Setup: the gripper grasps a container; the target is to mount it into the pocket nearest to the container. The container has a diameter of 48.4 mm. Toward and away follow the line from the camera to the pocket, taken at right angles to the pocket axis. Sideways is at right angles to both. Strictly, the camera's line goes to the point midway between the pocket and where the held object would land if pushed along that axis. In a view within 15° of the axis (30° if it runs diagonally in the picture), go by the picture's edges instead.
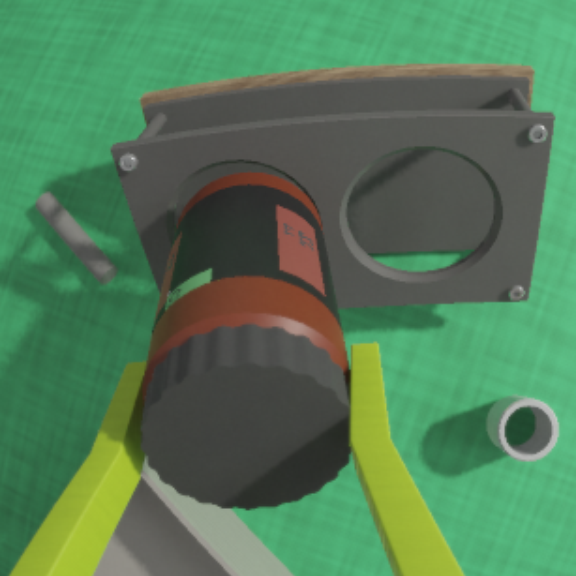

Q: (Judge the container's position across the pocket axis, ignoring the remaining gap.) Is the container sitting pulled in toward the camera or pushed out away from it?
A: Pulled in toward the camera, 1.6 mm.
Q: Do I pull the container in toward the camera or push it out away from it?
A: Push it out away from the camera, 1.6 mm.
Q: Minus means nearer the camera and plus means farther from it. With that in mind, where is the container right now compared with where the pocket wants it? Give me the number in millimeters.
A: -1.6 mm
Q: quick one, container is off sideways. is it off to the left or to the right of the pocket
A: to the right
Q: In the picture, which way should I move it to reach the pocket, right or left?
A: left
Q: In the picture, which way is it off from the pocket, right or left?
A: right
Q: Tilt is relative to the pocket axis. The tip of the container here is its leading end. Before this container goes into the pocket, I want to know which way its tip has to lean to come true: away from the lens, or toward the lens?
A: Toward the lens
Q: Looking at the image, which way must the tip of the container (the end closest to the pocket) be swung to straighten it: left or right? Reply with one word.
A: right
